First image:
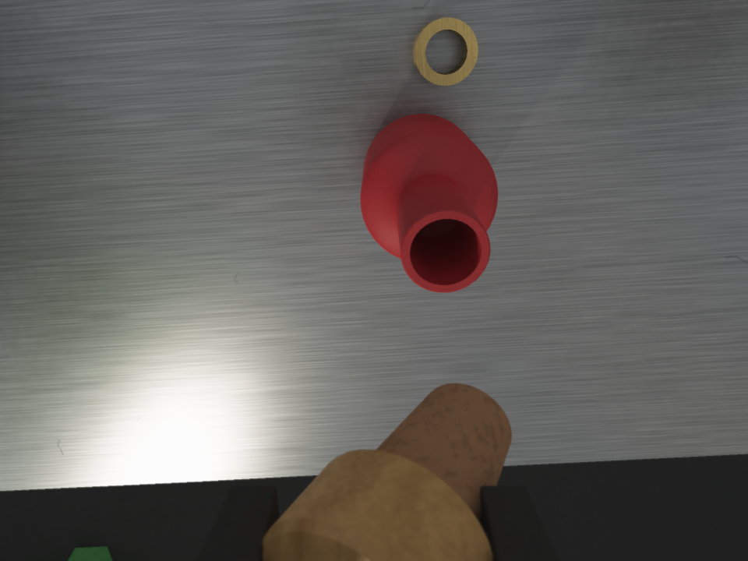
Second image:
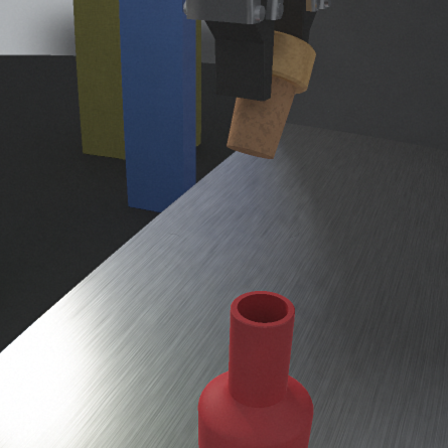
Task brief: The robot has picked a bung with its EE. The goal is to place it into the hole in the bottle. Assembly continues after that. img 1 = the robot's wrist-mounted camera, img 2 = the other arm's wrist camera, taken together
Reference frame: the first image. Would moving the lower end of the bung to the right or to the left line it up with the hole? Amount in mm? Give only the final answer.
right, 5.4 mm
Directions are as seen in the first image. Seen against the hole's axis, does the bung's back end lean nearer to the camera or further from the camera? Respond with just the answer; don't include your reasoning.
nearer
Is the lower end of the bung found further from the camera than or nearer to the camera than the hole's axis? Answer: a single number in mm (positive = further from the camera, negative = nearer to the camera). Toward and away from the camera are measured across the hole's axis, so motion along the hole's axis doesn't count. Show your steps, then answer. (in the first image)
The first image: leading end at [465, 424], hole at [445, 252]
The second image: leading end at [250, 152], hole at [262, 307]
Let g be the gap along the axis, d the offset away from the first image's camera, and s the offset to the right in the first image
s ≈ -5.4 mm
In the first image it looks 30.5 mm out along the axis: 0.39 g + 0.92 d + 0.04 s = 30.5
In the second image it looks 53.0 mm out along the axis: 0.83 g + 0.04 d - 0.56 s = 53.0
Solving: g = 59.8 mm, d = 8.0 mm
Final answer: 8.0
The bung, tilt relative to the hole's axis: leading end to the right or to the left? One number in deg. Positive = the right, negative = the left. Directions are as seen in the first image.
27
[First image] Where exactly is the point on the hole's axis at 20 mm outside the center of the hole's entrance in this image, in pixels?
[455, 283]
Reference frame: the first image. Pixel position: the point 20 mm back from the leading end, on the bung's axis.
[419, 500]
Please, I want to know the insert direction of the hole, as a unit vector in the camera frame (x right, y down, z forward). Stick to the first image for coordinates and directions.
[0.00, -0.40, 0.92]
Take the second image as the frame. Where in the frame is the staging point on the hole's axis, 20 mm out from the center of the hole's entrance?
[265, 262]
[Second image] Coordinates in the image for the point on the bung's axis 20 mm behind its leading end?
[264, 97]
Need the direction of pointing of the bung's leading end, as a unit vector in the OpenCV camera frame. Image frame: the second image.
[-0.26, 0.96, 0.12]
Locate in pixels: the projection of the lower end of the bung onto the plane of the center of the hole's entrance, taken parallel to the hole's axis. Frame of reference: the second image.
[244, 298]
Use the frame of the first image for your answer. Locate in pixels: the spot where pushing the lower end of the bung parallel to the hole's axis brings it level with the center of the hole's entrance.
[433, 283]
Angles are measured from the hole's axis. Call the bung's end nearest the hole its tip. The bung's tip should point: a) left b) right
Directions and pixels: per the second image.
b
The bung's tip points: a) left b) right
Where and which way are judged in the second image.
a
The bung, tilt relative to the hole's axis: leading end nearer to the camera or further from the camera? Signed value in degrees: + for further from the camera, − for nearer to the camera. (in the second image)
-26
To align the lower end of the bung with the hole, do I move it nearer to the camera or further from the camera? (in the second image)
nearer
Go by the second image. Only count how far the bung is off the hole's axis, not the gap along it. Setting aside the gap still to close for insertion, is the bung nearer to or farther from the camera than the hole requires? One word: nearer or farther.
farther
